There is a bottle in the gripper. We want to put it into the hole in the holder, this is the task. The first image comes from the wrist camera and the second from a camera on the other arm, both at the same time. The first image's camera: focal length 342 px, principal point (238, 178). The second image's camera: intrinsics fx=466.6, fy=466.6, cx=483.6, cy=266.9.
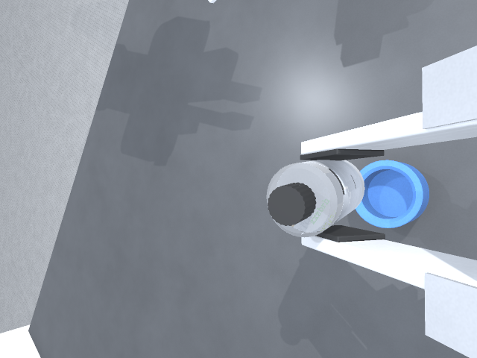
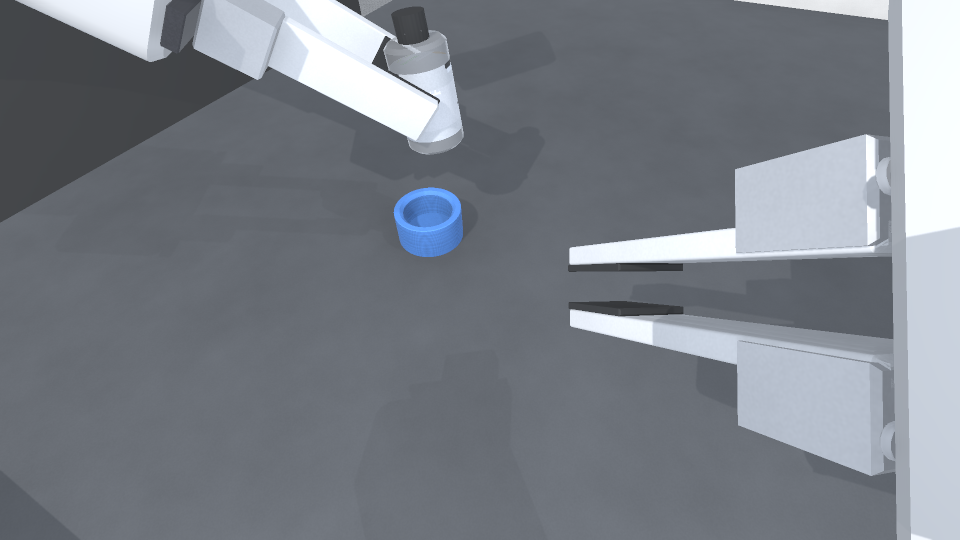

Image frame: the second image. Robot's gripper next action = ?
Tilt the bottle's tail end 5° to the right and 6° toward the viewer, pivoting on its leading end. Shift the bottle 10.8 mm to the left and 6.2 mm away from the viewer. Then push it straight in.
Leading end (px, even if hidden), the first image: (335, 186)
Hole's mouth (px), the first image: (384, 194)
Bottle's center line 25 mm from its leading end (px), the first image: (320, 192)
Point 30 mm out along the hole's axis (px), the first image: (369, 195)
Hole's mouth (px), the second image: (427, 208)
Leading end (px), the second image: (437, 142)
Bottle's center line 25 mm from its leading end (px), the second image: (426, 97)
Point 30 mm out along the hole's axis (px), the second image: (421, 168)
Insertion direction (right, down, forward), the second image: [0.03, 0.67, 0.74]
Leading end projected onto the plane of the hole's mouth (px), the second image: (445, 212)
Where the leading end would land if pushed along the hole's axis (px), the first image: (366, 185)

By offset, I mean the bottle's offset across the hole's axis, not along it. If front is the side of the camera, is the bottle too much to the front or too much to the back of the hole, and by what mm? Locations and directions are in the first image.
Too much to the back, 11.0 mm.

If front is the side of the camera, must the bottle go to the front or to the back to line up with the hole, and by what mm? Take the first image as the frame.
To the front, 11.0 mm.
